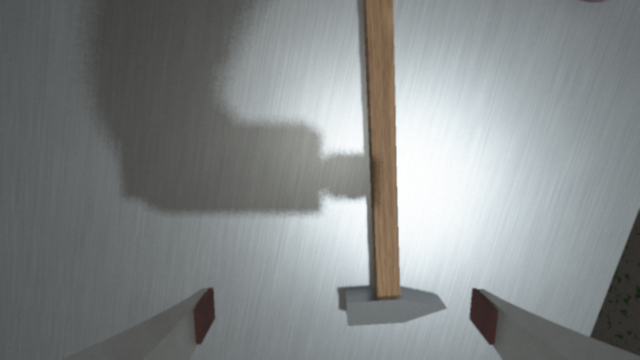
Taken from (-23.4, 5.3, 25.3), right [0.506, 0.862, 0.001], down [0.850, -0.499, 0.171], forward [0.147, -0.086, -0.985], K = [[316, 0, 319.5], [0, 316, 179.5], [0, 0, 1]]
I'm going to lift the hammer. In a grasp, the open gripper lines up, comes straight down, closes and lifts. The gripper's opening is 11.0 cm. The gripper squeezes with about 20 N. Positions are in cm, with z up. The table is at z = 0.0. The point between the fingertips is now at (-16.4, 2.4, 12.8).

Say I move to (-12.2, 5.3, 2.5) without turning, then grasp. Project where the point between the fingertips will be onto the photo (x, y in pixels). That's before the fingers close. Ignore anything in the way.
(393, 254)

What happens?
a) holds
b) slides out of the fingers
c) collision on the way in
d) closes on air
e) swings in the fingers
d
